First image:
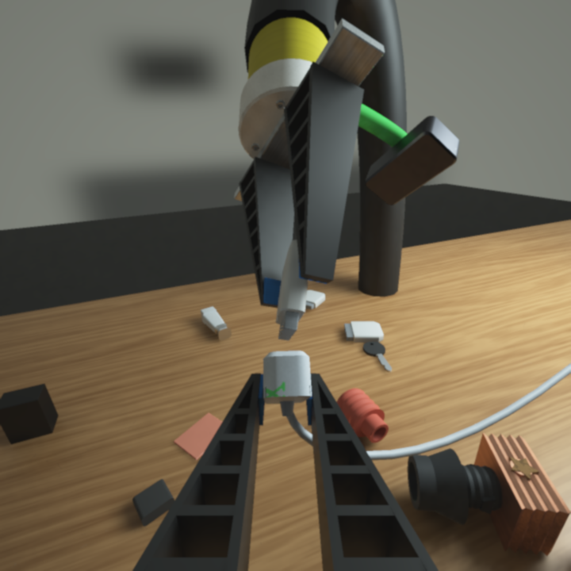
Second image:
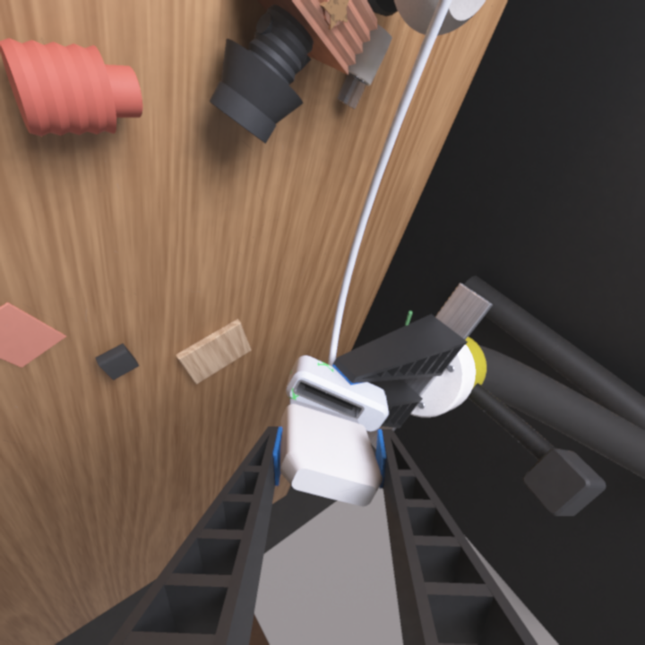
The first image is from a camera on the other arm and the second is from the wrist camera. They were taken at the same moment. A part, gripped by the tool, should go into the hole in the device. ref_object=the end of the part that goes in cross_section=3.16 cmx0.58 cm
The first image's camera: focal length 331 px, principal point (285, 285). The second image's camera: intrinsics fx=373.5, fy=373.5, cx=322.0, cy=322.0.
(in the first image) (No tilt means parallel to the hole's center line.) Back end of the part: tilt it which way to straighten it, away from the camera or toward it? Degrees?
Away from the camera, 3.9°
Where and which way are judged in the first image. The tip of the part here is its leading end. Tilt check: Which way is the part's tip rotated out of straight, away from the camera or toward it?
The tip is rotated 3.9° away from the camera.
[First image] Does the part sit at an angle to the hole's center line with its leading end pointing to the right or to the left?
Left
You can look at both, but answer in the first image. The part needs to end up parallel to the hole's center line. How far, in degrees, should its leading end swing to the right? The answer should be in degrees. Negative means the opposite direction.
9.6
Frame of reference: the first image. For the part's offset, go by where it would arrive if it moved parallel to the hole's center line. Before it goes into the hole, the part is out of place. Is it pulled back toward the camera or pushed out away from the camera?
Pushed out
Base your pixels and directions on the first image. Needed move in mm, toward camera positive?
3 mm
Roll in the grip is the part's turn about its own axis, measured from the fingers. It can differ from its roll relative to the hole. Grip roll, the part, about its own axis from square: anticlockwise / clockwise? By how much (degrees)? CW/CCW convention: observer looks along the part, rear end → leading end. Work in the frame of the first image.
Clockwise, 21.9°
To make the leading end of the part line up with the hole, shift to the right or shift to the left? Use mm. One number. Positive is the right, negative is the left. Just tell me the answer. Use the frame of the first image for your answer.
-1
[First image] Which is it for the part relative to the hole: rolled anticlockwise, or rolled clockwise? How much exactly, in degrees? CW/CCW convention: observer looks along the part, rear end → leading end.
Anticlockwise, 3.7°
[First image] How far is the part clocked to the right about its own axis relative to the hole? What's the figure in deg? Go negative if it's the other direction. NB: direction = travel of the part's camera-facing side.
3.7
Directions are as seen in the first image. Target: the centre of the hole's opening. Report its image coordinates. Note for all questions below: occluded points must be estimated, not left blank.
(285, 363)
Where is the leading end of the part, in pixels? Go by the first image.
(286, 335)
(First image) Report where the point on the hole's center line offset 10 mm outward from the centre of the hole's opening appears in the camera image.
(284, 341)
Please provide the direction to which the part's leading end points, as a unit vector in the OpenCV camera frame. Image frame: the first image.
[-0.13, 0.94, -0.31]
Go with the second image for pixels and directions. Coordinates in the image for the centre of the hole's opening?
(328, 399)
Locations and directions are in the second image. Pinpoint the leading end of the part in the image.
(322, 414)
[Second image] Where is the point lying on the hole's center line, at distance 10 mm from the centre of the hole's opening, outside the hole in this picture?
(328, 413)
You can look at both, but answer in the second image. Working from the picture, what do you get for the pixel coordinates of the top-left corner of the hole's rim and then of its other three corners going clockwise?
(300, 381), (362, 408), (356, 418), (294, 391)
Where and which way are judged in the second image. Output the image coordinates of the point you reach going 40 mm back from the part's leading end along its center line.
(333, 481)
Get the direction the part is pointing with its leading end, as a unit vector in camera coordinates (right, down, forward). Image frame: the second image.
[-0.09, -0.32, 0.94]
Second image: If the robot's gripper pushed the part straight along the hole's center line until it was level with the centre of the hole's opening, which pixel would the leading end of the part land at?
(323, 395)
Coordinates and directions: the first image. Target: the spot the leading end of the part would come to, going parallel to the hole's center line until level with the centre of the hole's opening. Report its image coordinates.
(287, 364)
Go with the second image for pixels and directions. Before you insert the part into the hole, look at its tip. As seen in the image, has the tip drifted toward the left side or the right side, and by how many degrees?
The left side, 7.7 degrees
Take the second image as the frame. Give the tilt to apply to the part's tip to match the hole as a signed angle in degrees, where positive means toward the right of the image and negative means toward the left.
+7.7°
